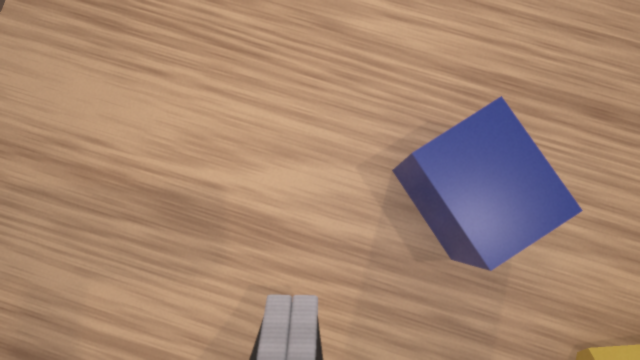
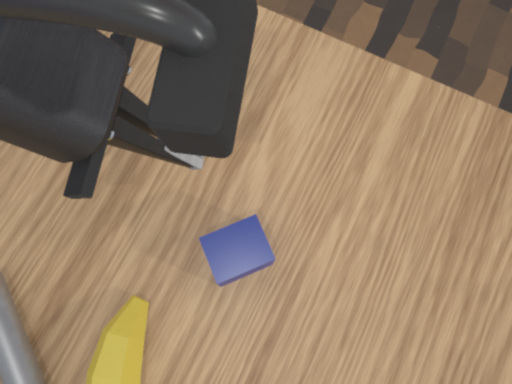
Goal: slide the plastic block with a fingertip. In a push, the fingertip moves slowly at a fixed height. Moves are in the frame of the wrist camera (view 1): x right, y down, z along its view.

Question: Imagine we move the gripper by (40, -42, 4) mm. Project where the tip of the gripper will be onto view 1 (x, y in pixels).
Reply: (430, 154)

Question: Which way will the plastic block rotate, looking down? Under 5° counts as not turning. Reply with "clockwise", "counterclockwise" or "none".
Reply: clockwise
